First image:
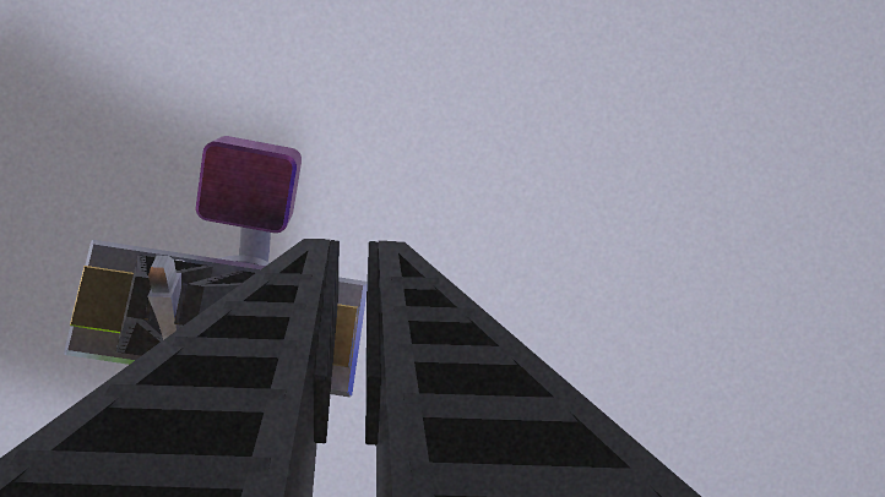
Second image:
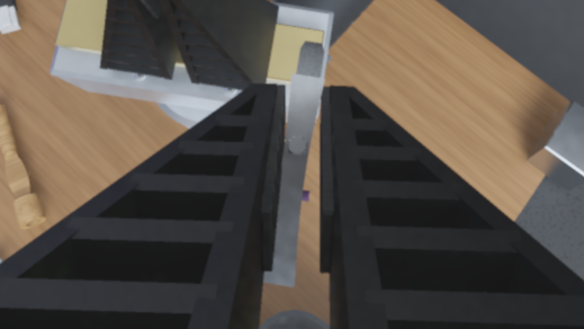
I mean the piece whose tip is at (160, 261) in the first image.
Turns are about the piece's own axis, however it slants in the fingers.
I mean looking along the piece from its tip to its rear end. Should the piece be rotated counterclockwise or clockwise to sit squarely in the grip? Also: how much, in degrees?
2 degrees clockwise
